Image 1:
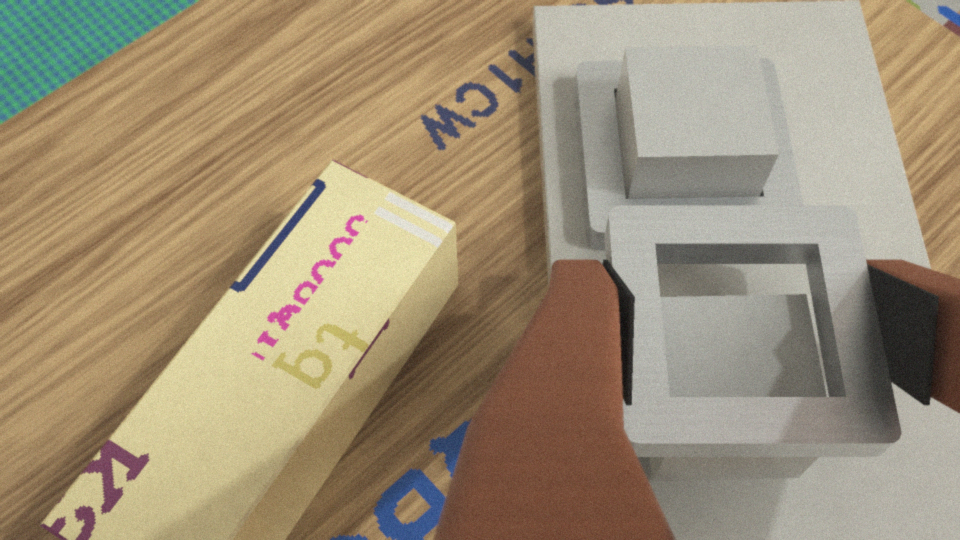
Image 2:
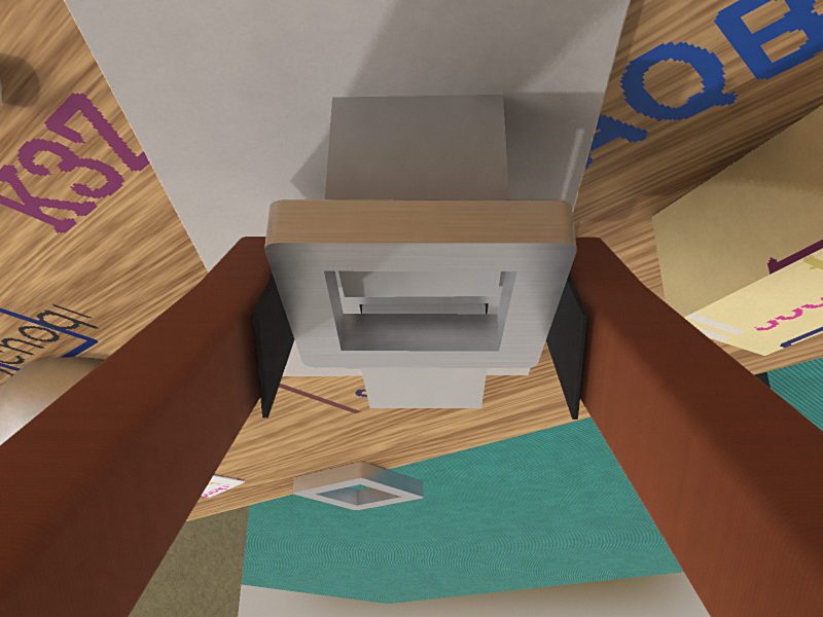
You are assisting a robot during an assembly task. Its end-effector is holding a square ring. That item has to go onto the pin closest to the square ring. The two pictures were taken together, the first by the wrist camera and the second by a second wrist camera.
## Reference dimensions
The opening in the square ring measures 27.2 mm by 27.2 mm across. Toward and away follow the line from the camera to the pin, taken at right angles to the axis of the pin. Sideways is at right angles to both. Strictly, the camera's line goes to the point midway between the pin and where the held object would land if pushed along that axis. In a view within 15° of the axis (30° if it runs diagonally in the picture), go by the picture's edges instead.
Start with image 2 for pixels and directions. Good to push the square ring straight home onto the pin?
No. Move the square ring 5 mm toward the camera. Then slide it straight on.
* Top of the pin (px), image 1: [741, 366]
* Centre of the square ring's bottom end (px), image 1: [736, 335]
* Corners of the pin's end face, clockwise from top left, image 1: [654, 297], [806, 294], [835, 440], [672, 444]
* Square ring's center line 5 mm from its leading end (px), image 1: [743, 322]
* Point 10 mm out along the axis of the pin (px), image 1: [756, 341]
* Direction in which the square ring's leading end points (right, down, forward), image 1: [0.00, 0.47, 0.88]
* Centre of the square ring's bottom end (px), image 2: [420, 275]
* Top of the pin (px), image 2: [418, 256]
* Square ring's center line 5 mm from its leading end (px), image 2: [420, 302]
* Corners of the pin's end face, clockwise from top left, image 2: [324, 209], [510, 207], [497, 296], [344, 297]
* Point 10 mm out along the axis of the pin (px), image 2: [418, 314]
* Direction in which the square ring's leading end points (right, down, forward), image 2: [0.01, -0.89, 0.46]
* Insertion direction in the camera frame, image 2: [0.01, -0.89, 0.46]
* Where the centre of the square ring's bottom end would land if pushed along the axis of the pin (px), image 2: [420, 274]
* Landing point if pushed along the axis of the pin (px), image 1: [736, 335]
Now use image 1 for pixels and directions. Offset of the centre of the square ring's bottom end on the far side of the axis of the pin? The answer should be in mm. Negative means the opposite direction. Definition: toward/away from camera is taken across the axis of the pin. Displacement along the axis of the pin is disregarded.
4
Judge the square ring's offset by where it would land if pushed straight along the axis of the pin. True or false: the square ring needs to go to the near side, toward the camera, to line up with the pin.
True
